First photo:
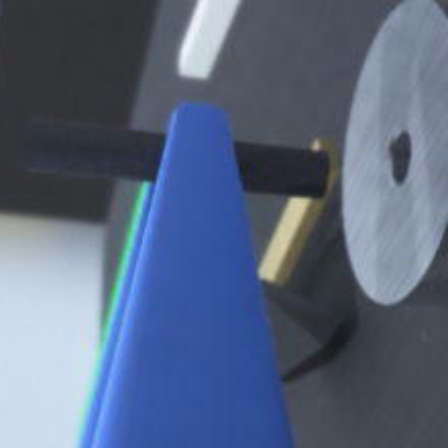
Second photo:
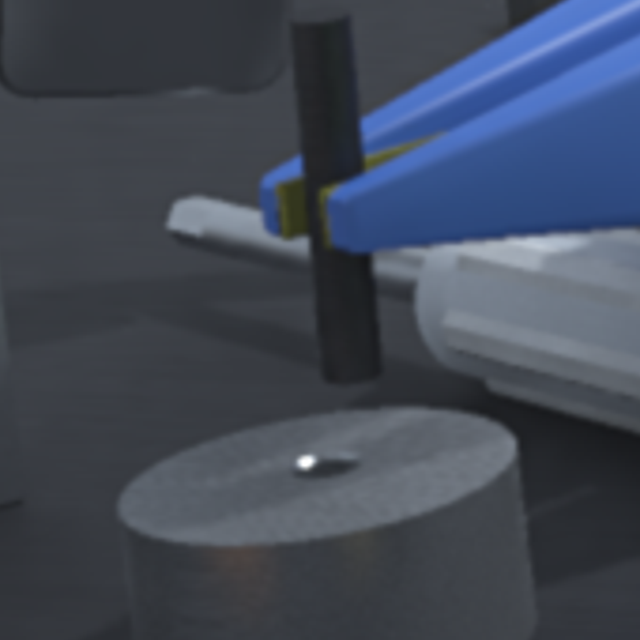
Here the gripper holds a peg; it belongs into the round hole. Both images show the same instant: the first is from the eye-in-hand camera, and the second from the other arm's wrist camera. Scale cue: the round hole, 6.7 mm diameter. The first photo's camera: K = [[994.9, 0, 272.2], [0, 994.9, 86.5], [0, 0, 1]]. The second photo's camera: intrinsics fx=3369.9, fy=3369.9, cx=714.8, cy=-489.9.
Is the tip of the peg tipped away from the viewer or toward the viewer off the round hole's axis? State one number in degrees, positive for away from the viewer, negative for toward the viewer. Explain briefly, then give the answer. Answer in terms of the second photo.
If it were straight, the peg would be seen about 74° from end-on
It's seen about 70° from end-on
Its back end leans 74 - 70 = 4° toward the viewer, so its tip points away from the viewer
Final answer: 4
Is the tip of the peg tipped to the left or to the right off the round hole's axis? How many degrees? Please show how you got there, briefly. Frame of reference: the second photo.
Tip at (352, 373)
30 mm back along its center line: (324, 68)
If it were straight, that would be at (314, 63)
The difference has a component of 9.0 px to the right
At about 10.63 px/mm, that's 9.0 / 10.63 = 0.8 mm
Its back end leans asin(0.8 / 30) = 2° that way, so its tip points to the left
Final answer: left, 2°
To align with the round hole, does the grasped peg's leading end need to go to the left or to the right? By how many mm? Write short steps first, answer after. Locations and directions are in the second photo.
Tip at (352, 373), round hole at (326, 465)
Gap along the axis ≈ 8.8 mm
Pushed straight in, it lands at (363, 463)
Its miss has a component of 36.4 px to the right
Scale that way ≈ 10.55 px/mm
Offset = 36.4 / 10.55 = 3.5 mm
Final answer: left, 3.5 mm
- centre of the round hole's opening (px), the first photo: (398, 157)
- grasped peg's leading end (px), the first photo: (323, 175)
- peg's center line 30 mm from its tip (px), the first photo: (72, 148)
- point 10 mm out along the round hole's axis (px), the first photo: (321, 147)
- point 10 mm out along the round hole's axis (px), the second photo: (314, 363)
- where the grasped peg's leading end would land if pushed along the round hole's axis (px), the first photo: (391, 183)
